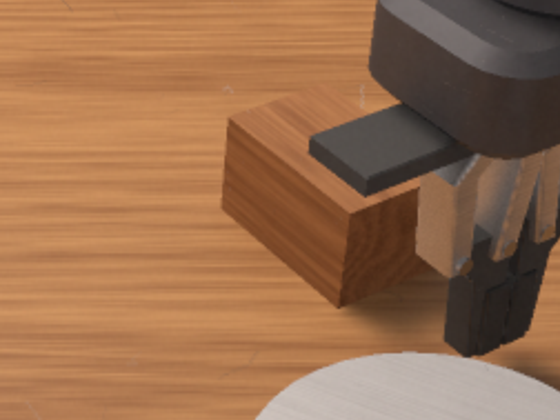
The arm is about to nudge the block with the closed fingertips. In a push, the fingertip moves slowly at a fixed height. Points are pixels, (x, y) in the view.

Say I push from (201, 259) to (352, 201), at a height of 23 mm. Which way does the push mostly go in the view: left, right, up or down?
right

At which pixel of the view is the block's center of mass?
(331, 191)

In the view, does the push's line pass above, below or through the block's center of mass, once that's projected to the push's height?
Below it

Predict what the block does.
It slides, and turns counterclockwise by about 35° (seen from above).
